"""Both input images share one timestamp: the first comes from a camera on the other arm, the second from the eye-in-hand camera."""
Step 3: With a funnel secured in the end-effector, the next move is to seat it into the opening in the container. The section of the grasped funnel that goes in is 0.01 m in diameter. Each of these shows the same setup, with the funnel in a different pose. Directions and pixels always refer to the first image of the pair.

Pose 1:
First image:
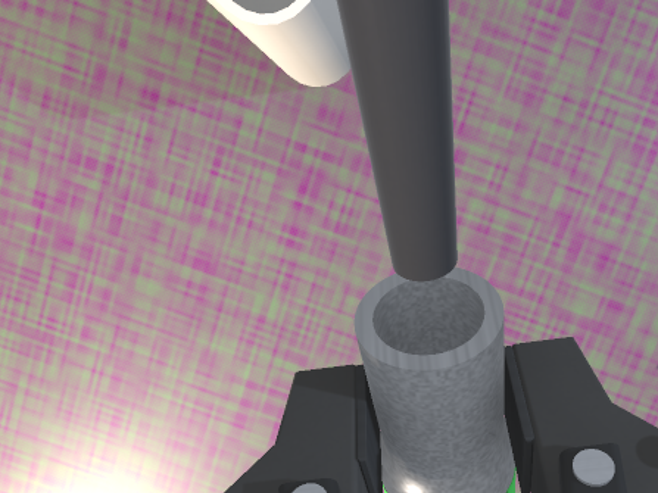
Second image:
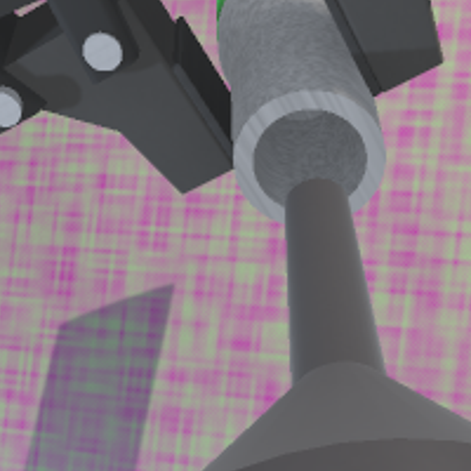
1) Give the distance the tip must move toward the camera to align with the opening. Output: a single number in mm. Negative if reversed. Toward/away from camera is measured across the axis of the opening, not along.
1.5
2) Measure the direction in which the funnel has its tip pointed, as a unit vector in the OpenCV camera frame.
[0.10, 0.67, 0.73]

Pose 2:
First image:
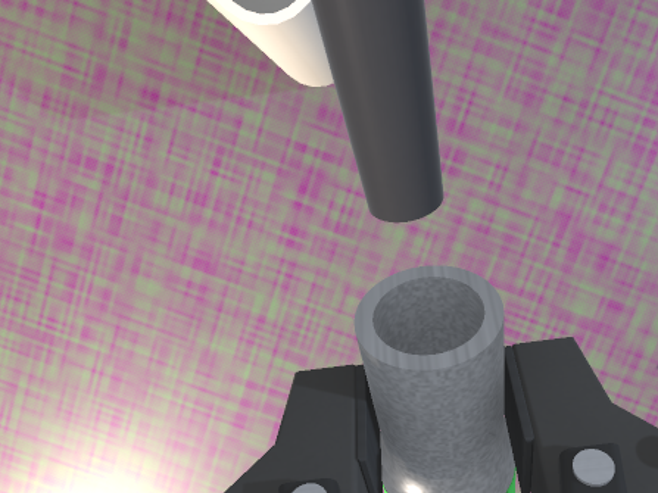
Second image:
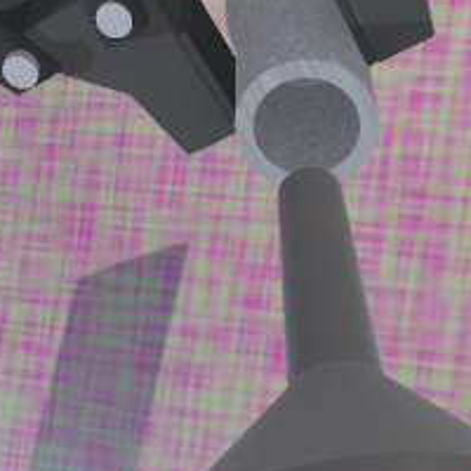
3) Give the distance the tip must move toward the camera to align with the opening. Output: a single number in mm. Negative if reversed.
-2.1
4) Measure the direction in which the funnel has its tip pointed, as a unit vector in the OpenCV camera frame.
[0.14, 0.68, 0.72]

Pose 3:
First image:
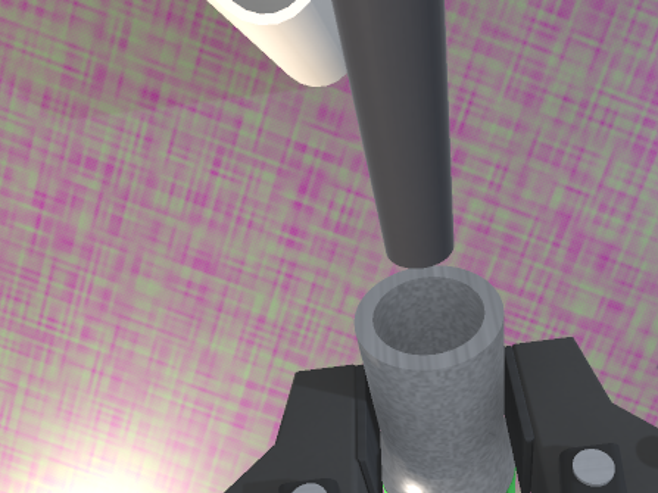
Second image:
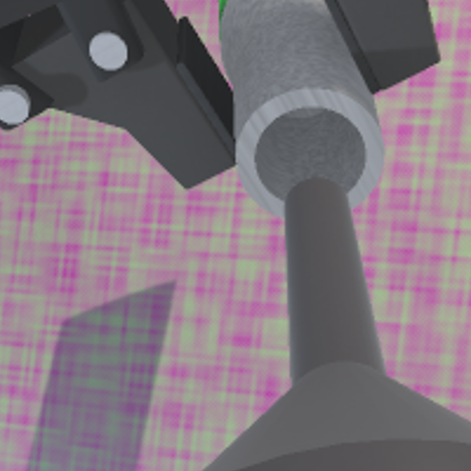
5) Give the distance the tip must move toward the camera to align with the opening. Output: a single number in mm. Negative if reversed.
0.0
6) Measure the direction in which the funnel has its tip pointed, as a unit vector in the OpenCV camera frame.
[0.10, 0.67, 0.73]

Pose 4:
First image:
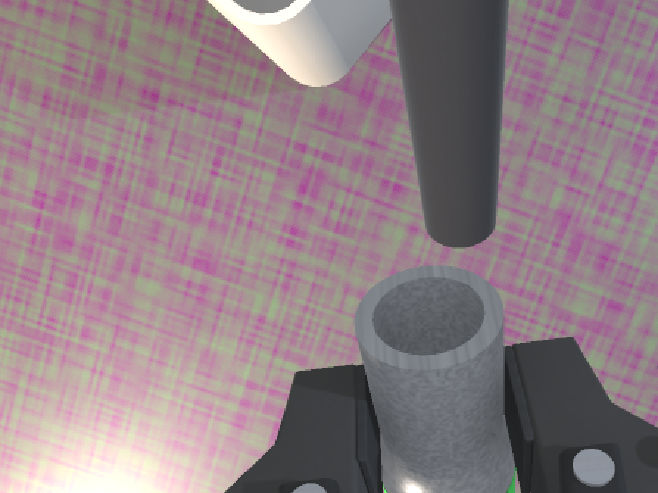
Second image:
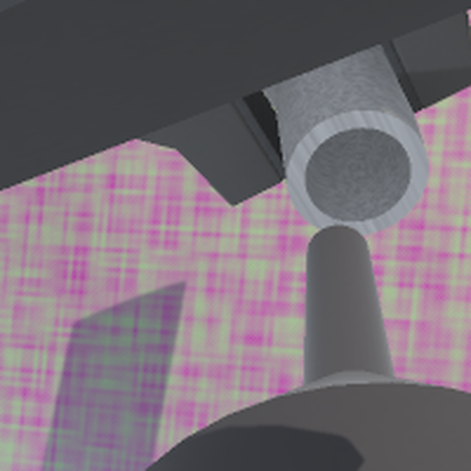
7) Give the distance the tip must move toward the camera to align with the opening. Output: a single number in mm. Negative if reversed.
0.4
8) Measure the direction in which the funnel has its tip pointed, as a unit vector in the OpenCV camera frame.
[0.09, 0.53, 0.84]
